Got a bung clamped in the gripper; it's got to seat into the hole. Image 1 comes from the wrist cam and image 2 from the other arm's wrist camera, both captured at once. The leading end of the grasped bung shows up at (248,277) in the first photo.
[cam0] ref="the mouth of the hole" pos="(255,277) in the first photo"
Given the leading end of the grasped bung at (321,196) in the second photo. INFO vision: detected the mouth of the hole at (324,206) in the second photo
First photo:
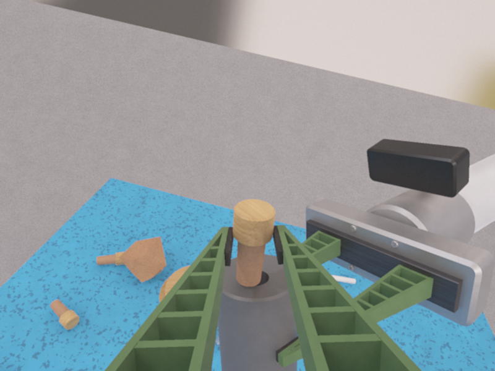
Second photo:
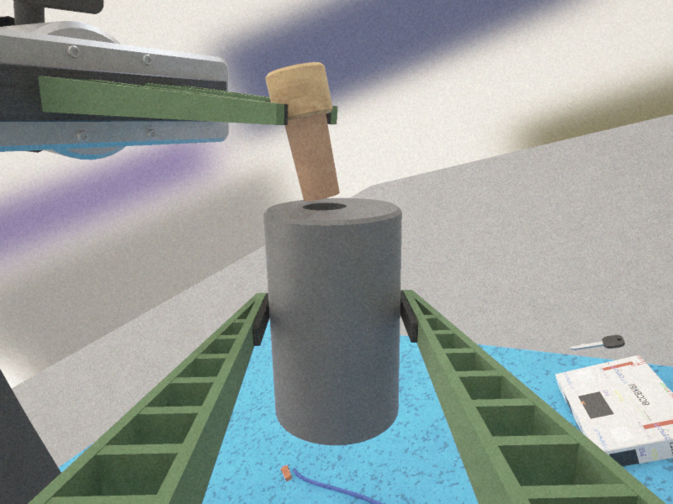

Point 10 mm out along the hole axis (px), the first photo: (254,260)
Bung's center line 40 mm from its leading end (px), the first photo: (254,211)
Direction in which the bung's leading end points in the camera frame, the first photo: [-0.07, 0.89, 0.44]
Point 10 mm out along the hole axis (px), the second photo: (323,175)
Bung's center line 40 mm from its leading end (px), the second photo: (295,73)
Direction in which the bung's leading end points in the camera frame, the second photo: [0.20, 0.95, 0.25]
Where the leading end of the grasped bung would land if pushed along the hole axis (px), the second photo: (321,204)
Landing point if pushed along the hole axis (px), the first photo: (248,282)

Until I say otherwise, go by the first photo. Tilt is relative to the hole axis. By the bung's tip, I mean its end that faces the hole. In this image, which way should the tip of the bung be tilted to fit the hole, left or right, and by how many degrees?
Right, 6 degrees

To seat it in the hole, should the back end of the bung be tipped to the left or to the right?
left

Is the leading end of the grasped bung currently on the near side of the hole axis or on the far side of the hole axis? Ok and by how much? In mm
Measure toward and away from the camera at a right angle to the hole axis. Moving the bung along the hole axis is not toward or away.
Near side, 3.9 mm

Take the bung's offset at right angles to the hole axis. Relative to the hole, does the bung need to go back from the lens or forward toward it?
Back from the lens, 3.9 mm.

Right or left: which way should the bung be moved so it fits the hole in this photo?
right

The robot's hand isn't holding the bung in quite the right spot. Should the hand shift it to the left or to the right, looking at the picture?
It should shift it to the right.

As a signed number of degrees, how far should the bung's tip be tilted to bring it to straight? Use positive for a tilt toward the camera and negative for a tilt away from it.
+9°

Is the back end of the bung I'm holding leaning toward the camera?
Yes.

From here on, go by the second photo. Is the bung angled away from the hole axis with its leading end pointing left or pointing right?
Right

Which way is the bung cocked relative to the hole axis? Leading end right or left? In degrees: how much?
Right, 10°
